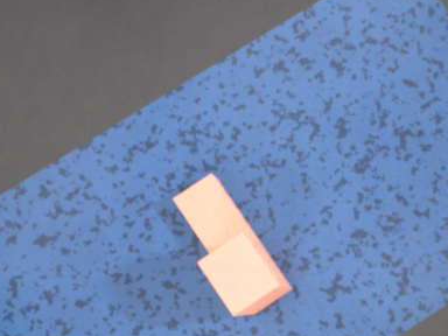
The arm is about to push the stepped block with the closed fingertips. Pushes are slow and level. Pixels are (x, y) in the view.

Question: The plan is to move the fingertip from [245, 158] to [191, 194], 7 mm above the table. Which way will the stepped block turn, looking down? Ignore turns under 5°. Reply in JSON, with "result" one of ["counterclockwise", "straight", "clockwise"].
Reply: {"result": "counterclockwise"}
